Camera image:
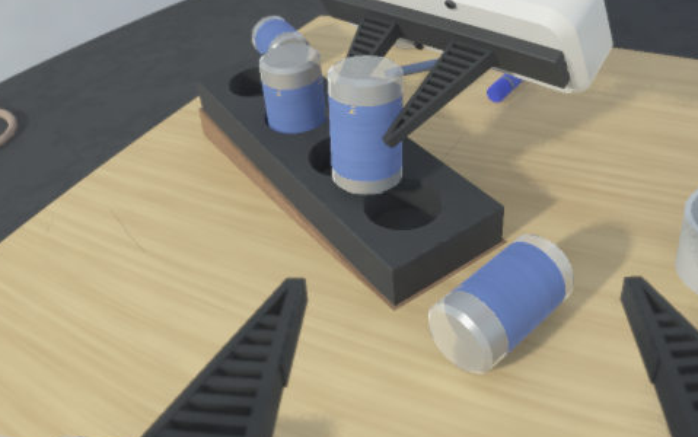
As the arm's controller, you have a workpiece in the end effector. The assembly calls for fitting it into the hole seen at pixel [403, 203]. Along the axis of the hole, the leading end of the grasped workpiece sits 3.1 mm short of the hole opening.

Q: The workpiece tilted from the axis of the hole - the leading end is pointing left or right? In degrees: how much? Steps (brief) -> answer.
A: Leading end at (367, 178)
50 mm back along its center line: (365, 69)
If it were straight, that would be at (358, 76)
The difference has a component of 6.5 px right
At about 2.56 px/mm, that's 6.5 / 2.56 = 2.5 mm
Its rear end leans asin(2.5 / 50) = 3° that way, so its leading end points left
=> Left, 3°
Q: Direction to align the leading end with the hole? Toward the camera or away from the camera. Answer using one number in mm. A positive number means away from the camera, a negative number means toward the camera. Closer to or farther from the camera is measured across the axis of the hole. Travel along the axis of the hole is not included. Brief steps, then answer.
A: Leading end at (367, 178), hole at (403, 203)
Gap along the axis ≈ 3.1 mm
Pushed straight in, it lands at (367, 184)
Its miss has a component of 20.9 px away from the camera
Scale that way ≈ 1.5 px/mm
Offset = 20.9 / 1.5 = 13.9 mm
=> -13.9
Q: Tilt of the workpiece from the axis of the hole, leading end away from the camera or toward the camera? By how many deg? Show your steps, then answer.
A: Leading end at (367, 178)
50 mm back along its center line: (365, 69)
If it were straight, that would be at (358, 76)
The difference has a component of 7.6 px away from the camera
At about 1.25 px/mm, that's 7.6 / 1.25 = 6.1 mm
Its rear end leans asin(6.1 / 50) = 7° that way, so its leading end points toward the camera
=> Toward, 7°
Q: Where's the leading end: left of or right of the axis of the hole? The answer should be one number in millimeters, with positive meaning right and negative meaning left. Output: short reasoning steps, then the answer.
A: Leading end at (367, 178), hole at (403, 203)
Gap along the axis ≈ 3.1 mm
Pushed straight in, it lands at (367, 184)
Its miss has a component of 34.1 px left
Scale that way ≈ 2.37 px/mm
Offset = 34.1 / 2.37 = 14.4 mm
=> -14.4
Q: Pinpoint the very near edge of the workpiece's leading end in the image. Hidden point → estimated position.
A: (367, 194)
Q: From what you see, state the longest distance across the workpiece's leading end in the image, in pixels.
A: 59 px
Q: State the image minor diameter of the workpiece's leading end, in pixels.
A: 31 px
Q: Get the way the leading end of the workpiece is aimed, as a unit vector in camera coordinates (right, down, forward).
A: [-0.03, 0.88, 0.48]
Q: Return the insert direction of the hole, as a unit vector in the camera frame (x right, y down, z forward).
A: [0.01, 0.81, 0.59]
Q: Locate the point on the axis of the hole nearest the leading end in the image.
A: (402, 197)
